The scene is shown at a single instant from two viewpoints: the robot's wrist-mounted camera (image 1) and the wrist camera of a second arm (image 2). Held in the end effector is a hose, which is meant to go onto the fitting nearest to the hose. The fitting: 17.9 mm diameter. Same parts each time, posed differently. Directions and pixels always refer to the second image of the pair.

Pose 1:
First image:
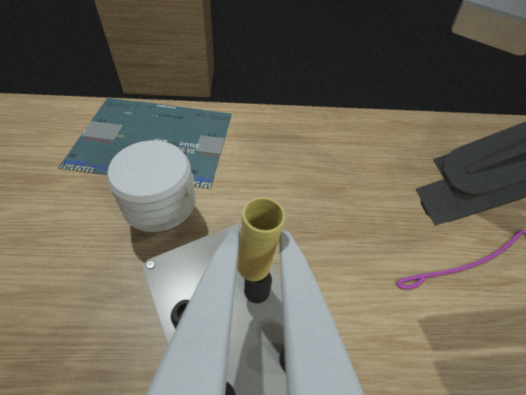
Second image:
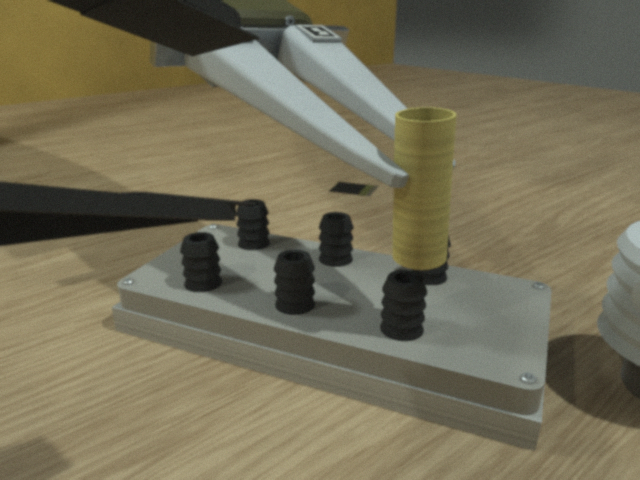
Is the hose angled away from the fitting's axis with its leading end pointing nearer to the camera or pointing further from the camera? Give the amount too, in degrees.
Further, 2 degrees
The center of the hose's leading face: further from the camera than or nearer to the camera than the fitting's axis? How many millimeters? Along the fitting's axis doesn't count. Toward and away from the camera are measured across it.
Further, 1.1 mm
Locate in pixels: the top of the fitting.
(405, 277)

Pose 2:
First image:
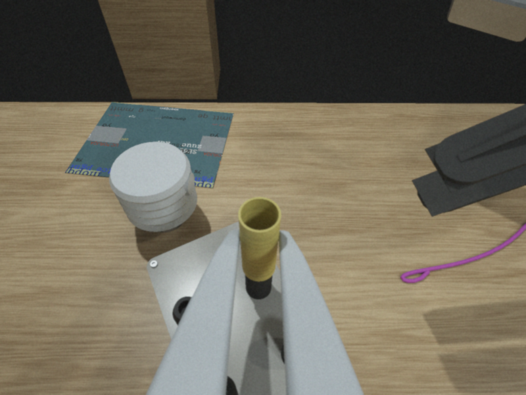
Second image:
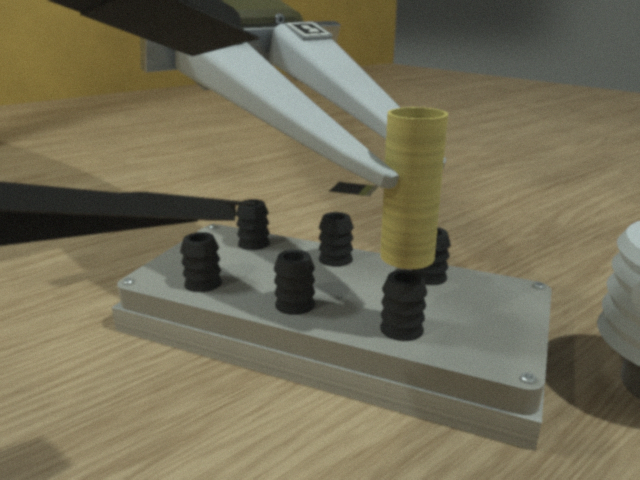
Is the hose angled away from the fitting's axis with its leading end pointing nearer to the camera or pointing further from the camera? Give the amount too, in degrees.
0 degrees
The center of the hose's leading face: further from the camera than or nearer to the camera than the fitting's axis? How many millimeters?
0.0 mm
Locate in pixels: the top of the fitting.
(405, 277)

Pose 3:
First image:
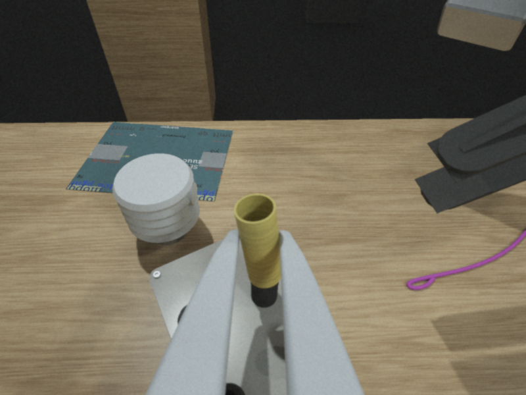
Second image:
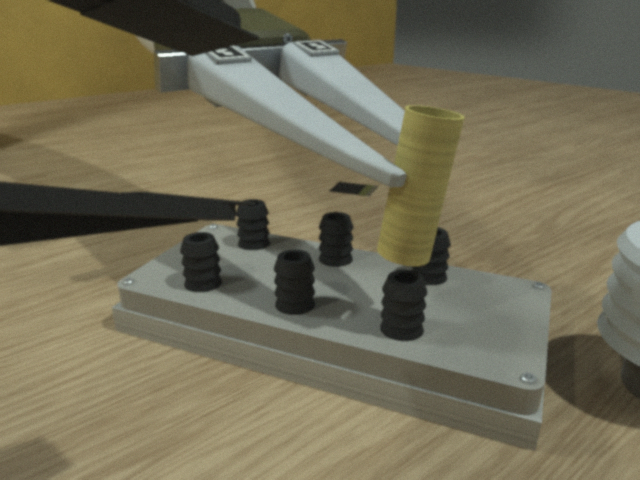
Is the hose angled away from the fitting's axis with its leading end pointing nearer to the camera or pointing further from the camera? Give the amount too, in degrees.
Nearer, 2 degrees
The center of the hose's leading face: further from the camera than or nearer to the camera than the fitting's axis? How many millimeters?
Further, 1.5 mm
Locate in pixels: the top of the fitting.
(405, 277)

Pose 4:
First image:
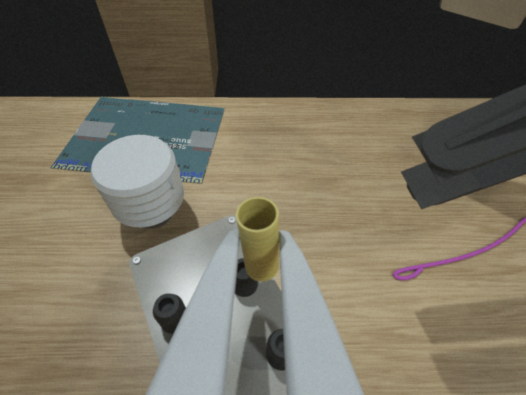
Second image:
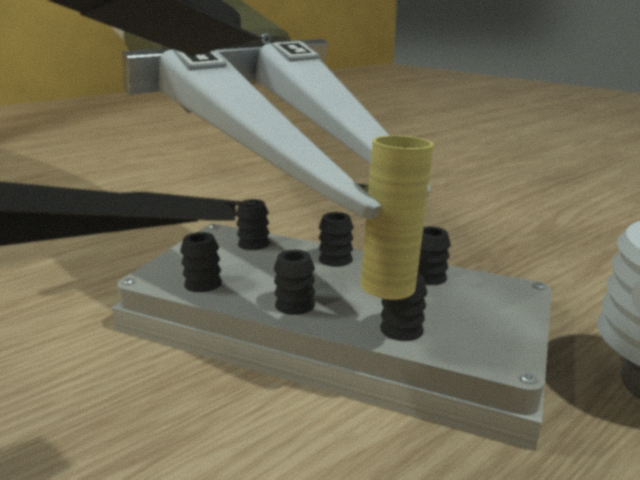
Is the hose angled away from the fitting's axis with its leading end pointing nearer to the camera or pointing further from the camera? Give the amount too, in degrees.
Nearer, 2 degrees
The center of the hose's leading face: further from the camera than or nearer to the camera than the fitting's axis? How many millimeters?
Nearer, 9.2 mm
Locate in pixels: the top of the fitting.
(405, 277)
